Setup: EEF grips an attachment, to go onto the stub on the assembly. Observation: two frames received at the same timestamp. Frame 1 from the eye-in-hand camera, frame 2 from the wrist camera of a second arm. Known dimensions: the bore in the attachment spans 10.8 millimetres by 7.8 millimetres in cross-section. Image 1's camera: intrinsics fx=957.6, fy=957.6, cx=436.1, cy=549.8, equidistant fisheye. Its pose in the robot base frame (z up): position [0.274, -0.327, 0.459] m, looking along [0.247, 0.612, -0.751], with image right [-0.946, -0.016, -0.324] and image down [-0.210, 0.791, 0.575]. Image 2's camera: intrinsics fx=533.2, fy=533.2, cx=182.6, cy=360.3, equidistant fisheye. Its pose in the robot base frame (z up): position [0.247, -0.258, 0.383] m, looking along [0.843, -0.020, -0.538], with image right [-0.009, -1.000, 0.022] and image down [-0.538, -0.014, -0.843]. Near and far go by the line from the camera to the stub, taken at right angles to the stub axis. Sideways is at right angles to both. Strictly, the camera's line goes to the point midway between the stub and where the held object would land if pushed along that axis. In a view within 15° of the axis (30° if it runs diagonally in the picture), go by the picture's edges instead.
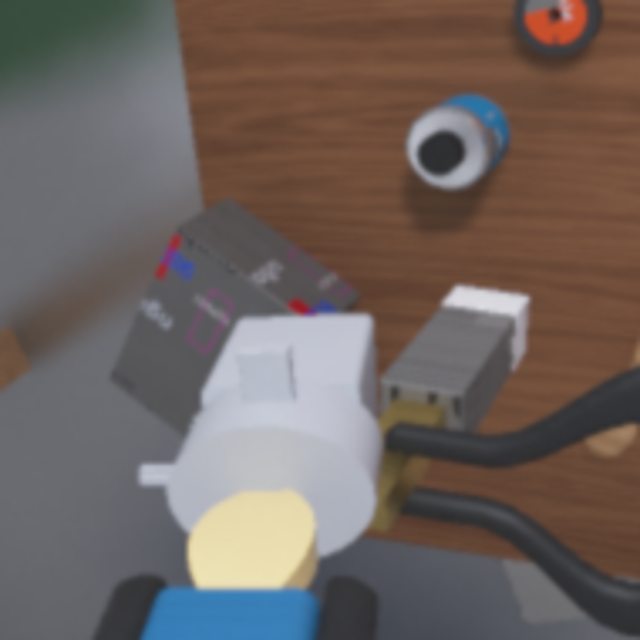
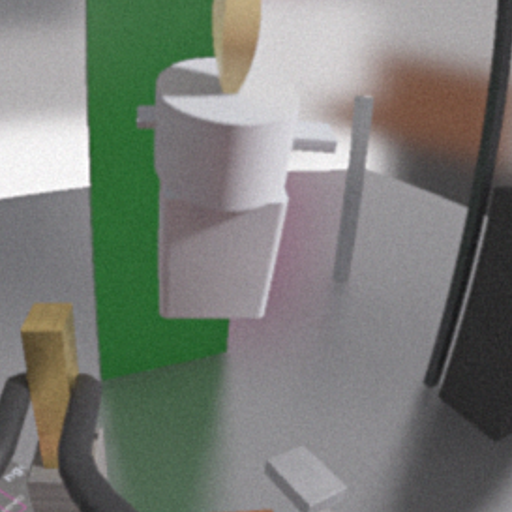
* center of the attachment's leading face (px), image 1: [308, 368]
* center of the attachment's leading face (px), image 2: [207, 277]
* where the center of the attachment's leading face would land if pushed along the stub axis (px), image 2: [206, 304]
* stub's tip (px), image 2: [47, 316]
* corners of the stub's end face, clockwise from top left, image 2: [34, 302], [72, 302], [61, 330], [20, 330]
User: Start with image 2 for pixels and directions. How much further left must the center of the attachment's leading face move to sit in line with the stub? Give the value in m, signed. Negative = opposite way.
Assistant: 0.028
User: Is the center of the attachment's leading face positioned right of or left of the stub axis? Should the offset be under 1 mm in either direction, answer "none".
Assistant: right
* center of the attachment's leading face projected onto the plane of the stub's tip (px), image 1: [323, 353]
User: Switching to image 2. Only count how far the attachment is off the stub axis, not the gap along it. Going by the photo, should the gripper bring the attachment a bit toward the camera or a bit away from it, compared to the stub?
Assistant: A bit toward the camera, 2 mm.
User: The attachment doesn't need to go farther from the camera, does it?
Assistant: No, it doesn't.
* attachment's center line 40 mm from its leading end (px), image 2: [231, 49]
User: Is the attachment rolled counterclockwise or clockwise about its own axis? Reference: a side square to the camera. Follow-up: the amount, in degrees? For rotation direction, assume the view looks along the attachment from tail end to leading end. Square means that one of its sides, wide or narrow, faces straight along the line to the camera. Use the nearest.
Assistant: counterclockwise, 8.2 degrees
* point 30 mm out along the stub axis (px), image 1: [278, 623]
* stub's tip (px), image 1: [357, 508]
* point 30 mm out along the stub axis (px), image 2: [31, 140]
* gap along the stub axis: 0.005 m
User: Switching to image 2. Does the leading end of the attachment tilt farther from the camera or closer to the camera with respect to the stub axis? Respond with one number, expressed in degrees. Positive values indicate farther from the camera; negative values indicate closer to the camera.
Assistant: 17.3
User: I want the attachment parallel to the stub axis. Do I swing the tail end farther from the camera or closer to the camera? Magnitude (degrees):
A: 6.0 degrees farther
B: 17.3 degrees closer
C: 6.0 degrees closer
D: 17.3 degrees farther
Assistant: D
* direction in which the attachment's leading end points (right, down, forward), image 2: [-0.05, 0.64, 0.77]
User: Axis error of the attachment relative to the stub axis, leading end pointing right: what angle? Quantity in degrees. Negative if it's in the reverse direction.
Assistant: 0.3
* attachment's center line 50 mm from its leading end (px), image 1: [245, 579]
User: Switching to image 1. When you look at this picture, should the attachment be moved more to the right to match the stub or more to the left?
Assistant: right
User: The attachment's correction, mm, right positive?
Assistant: 20 mm
